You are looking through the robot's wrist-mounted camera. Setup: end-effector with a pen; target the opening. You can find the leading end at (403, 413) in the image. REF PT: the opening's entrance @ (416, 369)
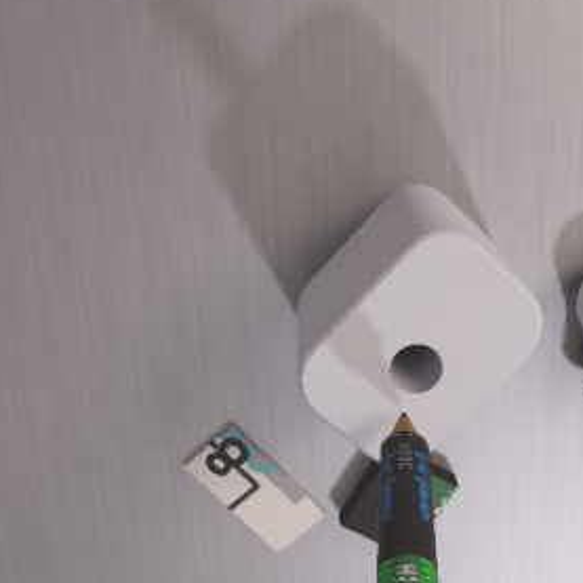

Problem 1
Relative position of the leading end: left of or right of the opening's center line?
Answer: Left
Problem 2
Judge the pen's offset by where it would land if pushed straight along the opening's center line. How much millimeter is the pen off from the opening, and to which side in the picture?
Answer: 5 mm to the left
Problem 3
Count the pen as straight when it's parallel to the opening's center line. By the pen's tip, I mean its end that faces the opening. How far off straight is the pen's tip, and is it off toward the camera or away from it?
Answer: 2°, toward the camera
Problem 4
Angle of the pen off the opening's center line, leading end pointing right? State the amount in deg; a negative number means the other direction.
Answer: 6
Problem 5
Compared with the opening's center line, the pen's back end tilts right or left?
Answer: Left
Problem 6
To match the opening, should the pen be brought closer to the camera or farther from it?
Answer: Closer
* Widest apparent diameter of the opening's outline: 53 px
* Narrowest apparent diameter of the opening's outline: 49 px
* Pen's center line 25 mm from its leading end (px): (405, 474)
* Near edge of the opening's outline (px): (409, 345)
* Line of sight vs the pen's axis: 27°
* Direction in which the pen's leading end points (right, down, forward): [0.01, -0.44, 0.90]
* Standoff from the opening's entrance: 2 mm
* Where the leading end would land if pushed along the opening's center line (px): (402, 410)
